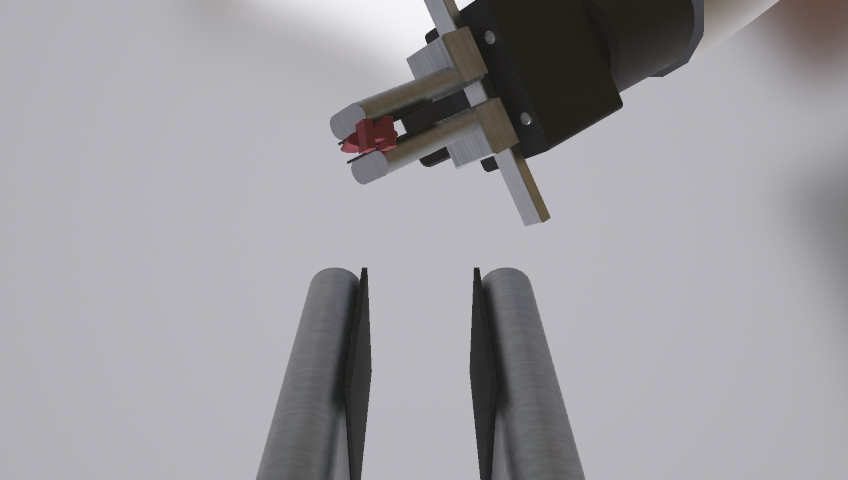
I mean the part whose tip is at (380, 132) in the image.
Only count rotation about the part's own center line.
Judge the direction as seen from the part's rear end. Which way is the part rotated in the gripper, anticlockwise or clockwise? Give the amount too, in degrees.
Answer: anticlockwise, 18 degrees
